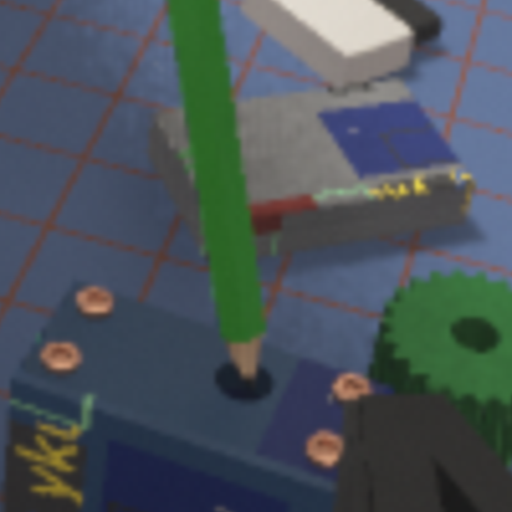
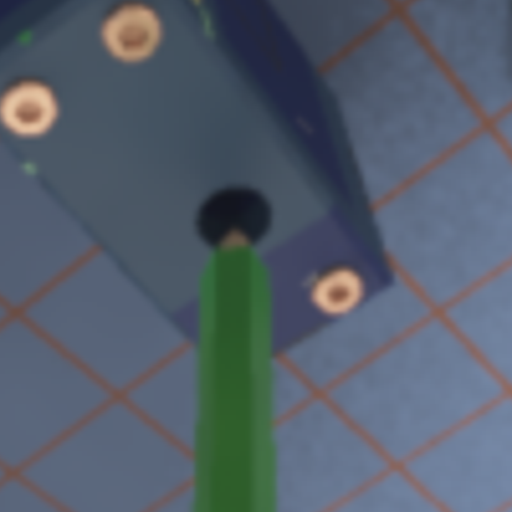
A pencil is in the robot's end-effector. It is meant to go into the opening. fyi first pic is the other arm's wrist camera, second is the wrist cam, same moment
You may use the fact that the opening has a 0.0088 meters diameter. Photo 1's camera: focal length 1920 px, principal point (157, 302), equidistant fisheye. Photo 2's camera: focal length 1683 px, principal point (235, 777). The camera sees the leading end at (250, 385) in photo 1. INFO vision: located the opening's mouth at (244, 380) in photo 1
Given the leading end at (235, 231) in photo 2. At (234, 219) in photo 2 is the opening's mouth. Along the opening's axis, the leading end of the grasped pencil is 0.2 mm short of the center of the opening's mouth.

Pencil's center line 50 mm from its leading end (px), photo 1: (207, 100)
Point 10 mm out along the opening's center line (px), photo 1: (253, 332)
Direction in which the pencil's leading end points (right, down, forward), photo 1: [0.14, 0.78, 0.61]
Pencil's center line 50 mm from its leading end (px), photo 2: (235, 469)
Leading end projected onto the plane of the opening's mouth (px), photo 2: (234, 230)
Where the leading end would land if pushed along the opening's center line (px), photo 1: (250, 386)
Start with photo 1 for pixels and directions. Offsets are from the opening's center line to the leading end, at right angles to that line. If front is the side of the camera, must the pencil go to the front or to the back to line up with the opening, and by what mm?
To the back, 1.0 mm.
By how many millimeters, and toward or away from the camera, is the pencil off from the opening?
1.0 mm toward the camera.
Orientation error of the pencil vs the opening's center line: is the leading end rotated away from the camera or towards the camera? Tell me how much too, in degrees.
Towards, 3°
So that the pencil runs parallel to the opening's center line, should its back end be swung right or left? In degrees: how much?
Right, 15°
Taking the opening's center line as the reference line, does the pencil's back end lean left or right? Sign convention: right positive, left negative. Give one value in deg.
-15
